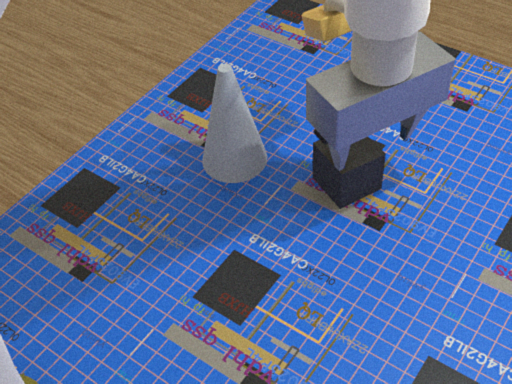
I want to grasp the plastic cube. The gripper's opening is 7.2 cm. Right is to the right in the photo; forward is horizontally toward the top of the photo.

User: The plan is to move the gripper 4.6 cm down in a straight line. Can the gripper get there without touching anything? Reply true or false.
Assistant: false
